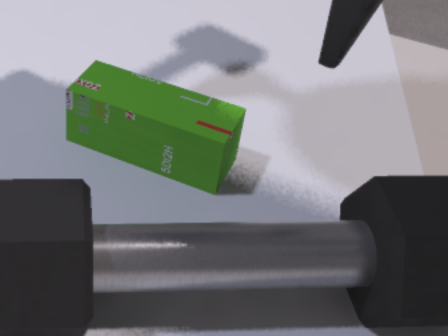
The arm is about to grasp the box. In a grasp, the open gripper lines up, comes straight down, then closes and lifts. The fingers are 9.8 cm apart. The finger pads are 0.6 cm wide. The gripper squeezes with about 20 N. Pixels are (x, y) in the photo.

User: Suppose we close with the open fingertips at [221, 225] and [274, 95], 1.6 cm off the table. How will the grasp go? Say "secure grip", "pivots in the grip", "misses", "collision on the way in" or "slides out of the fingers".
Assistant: misses
